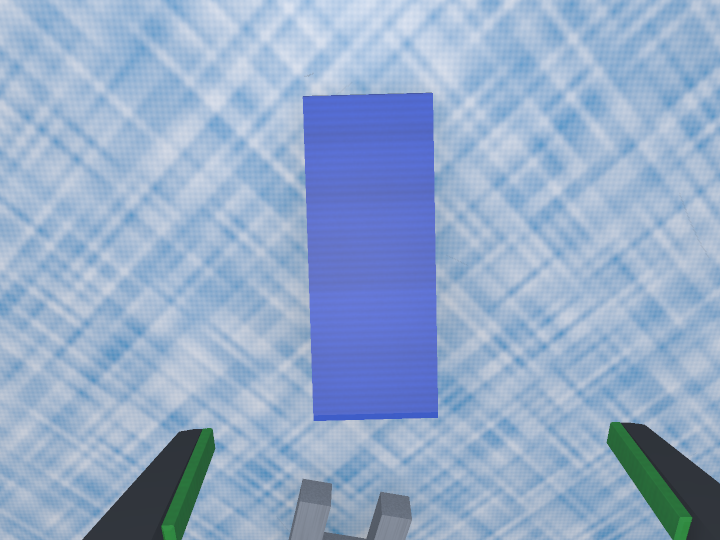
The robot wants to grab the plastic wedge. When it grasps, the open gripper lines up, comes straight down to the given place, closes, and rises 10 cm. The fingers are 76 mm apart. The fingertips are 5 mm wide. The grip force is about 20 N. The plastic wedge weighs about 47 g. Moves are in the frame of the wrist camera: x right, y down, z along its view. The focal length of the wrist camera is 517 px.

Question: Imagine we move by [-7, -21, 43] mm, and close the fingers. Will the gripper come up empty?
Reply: Yes

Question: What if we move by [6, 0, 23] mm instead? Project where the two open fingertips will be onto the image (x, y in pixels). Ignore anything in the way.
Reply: [265, 406] and [585, 401]
